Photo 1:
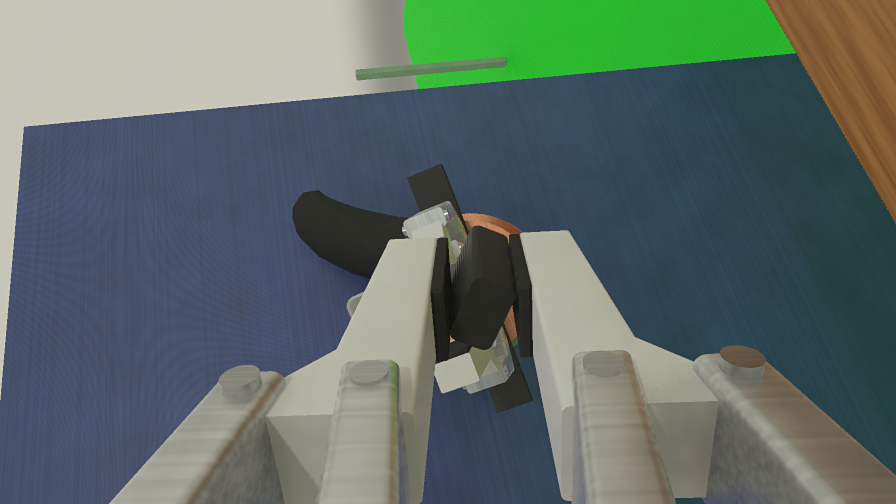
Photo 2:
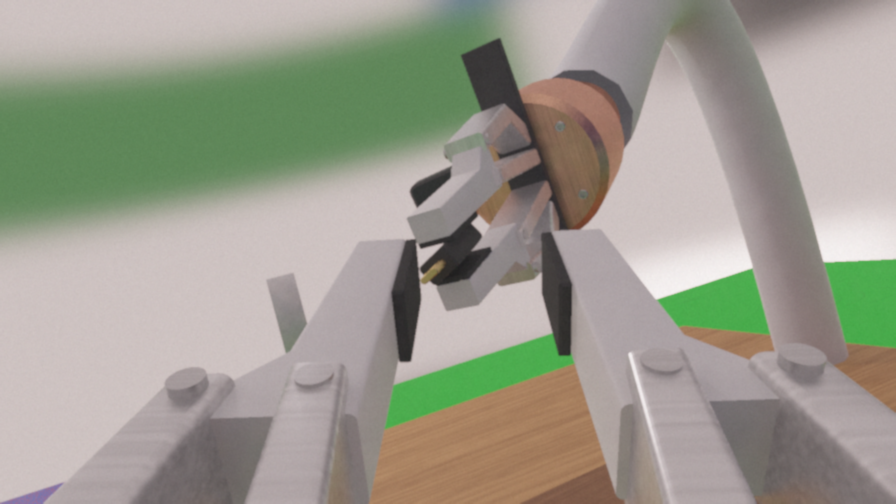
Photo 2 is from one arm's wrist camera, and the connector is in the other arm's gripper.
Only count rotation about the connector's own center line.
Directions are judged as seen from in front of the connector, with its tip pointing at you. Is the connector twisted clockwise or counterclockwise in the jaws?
Counterclockwise

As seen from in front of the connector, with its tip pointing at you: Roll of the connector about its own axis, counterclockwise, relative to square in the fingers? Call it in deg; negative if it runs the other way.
25

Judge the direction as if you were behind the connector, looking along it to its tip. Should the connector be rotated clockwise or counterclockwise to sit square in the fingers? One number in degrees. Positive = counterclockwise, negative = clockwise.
25
